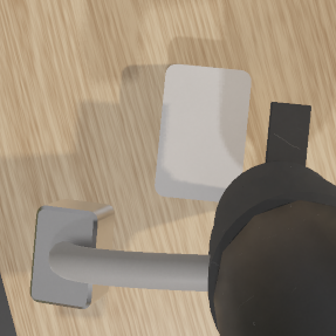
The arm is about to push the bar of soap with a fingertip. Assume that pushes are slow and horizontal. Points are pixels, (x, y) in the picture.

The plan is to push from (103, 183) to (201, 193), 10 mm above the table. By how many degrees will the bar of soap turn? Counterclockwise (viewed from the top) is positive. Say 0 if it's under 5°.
28

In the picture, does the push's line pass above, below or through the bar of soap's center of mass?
Below it

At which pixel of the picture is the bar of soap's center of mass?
(203, 131)
